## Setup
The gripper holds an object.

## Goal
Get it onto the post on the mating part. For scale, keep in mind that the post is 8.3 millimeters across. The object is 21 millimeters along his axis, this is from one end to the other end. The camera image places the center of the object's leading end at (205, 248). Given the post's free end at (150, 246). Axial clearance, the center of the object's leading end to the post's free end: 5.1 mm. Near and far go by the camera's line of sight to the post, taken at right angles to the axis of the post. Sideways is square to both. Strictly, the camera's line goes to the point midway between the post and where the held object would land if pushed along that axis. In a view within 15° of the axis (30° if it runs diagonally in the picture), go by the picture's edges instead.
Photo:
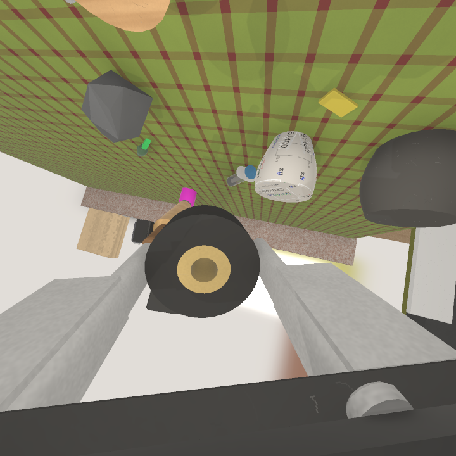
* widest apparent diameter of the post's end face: 14 px
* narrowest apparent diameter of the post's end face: 12 px
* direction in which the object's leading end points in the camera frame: [-0.10, -0.27, 0.96]
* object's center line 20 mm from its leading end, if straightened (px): (204, 269)
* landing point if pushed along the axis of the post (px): (205, 244)
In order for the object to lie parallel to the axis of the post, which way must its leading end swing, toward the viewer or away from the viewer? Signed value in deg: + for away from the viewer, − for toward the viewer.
0
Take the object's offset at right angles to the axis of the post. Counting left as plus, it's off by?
-22.9 mm
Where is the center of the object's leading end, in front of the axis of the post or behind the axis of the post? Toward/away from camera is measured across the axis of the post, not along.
in front
